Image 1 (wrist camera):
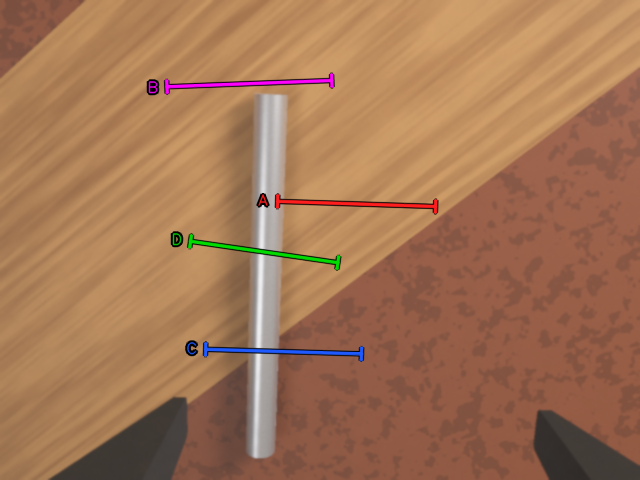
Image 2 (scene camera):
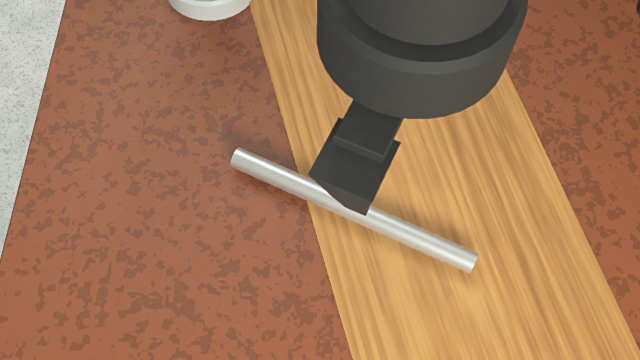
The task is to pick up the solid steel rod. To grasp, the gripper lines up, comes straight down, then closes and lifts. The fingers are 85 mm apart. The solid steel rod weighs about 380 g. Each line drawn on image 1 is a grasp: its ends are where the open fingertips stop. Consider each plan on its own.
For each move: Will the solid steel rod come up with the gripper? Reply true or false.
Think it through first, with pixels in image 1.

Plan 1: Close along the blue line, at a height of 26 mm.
Open fingertips: [205, 349] and [361, 353]
Way in: clear.
Between the pads: nothing. They close 8 mm short of it.
Answer: false

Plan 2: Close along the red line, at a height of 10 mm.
Open fingertips: [277, 201] and [435, 206]
Way in: a finger hits the solid steel rod at [273, 195].
Answer: false
